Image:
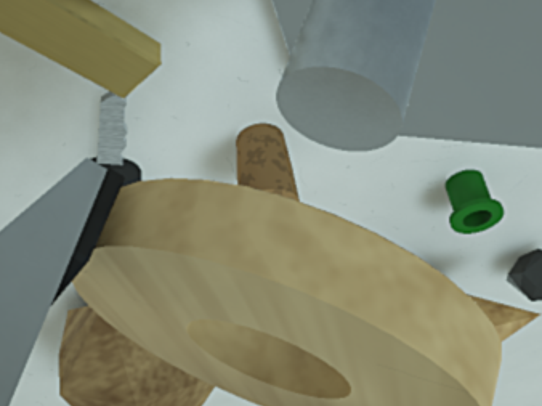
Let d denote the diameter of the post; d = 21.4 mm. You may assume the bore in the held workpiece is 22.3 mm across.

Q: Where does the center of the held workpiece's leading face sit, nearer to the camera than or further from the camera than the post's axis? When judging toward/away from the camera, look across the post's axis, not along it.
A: nearer
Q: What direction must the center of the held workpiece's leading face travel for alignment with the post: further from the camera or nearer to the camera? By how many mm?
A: 4.8 mm further
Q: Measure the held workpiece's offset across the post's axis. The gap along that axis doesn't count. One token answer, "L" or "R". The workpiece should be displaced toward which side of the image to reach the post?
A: L
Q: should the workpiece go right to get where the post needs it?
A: no
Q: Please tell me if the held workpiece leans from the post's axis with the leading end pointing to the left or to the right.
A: right
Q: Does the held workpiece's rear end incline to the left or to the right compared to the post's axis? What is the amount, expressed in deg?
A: 3° left
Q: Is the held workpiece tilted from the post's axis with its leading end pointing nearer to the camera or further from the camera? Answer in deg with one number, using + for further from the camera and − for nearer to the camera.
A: -1
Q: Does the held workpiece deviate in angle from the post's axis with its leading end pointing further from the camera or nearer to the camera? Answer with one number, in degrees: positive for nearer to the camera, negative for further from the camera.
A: 1
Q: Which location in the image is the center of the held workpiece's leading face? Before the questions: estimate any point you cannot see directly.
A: [291, 298]
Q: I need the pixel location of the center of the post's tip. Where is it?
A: [337, 112]
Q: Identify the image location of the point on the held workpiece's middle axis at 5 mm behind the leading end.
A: [278, 333]
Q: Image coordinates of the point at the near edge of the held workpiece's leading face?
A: [323, 208]
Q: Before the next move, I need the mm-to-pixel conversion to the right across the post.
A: 6.1
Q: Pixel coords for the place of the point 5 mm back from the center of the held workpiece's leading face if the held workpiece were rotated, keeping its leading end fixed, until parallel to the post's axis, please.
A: [280, 333]
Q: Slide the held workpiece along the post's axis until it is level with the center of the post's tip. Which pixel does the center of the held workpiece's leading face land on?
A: [355, 98]
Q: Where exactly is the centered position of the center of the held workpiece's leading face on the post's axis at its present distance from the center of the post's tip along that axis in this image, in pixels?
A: [273, 306]
